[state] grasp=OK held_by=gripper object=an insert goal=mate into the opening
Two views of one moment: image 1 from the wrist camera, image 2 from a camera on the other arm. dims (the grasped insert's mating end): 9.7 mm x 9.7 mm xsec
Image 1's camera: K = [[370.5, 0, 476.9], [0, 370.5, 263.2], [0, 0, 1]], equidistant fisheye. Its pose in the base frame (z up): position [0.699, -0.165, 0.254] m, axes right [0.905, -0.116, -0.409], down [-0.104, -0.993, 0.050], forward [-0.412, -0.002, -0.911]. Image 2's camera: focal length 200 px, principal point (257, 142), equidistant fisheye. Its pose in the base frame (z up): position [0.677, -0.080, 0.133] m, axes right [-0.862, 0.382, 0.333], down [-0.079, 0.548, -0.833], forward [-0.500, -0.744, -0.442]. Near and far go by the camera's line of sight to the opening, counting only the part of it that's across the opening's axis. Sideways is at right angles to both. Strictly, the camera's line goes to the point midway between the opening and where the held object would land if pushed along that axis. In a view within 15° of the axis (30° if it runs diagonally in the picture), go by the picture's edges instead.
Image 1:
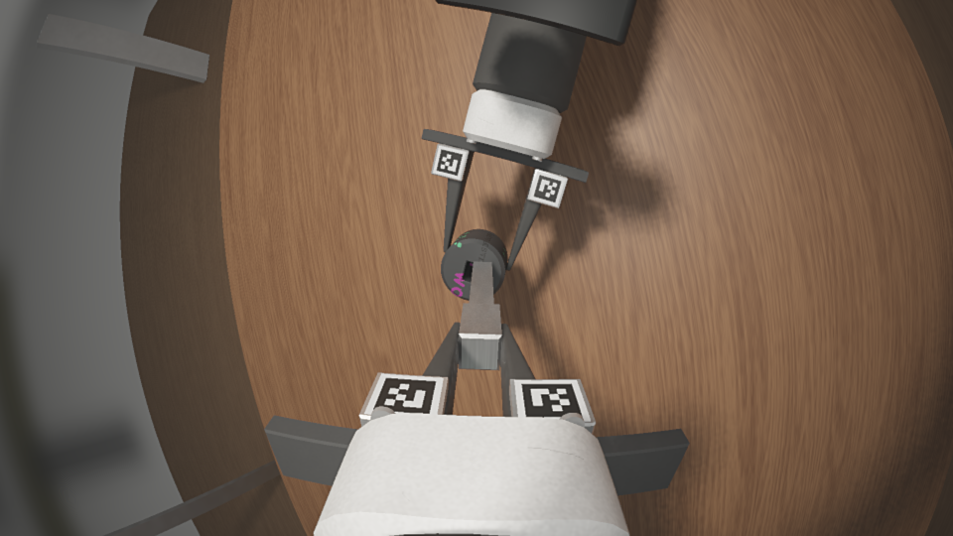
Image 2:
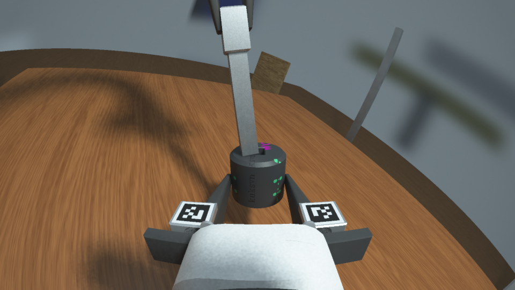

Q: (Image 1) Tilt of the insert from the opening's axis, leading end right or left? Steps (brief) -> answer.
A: Leading end at (482, 270)
50 mm back along its center line: (481, 309)
If it were straight, that would be at (468, 306)
The difference has a component of 13.3 px right
At about 2.47 px/mm, that's 13.3 / 2.47 = 5.4 mm
Its tail end leans asin(5.4 / 50) = 6° that way, so its leading end points left
Answer: Left
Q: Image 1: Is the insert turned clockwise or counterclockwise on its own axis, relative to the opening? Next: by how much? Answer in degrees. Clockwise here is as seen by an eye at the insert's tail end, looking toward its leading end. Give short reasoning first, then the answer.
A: Across its leading end, its midline runs from (473, 270) to (491, 270)
Matched to the opening, that would run from (473, 268) to (491, 272)
So it's rolled about 13° counterclockwise
Answer: Counterclockwise, 13 deg
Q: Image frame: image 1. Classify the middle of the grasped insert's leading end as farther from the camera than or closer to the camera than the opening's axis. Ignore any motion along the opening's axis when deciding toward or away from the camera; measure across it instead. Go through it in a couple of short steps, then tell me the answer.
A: Image 1: leading end at (482, 270), opening at (474, 273)
Image 2: leading end at (249, 151), opening at (255, 150)
Let g be the gap along the axis, d the offset away from image 1's camera, and s the offset to the right in image 1
s ≈ 3.4 mm
In image 1 it looks -3.4 mm out along the axis: 0.33 g + 0.95 d - 0.02 s = -3.4
In image 2 it looks -0.5 mm out along the axis: 0.92 g + 0.39 d + 0.06 s = -0.5
Solving: g = 0.8 mm, d = -3.8 mm
Answer: Closer
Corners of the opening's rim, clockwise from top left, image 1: (466, 261), (486, 267), (481, 285), (461, 280)
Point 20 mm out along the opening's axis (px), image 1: (468, 285)
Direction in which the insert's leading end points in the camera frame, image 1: [0.02, -0.30, 0.95]
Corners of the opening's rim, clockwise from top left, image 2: (247, 147), (264, 147), (264, 154), (246, 154)
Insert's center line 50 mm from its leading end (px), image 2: (238, 67)
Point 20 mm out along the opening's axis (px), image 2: (255, 119)
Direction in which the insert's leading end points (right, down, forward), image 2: [0.11, 0.93, 0.35]
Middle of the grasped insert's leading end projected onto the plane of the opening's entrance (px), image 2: (249, 152)
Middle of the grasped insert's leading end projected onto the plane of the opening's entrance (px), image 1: (482, 270)
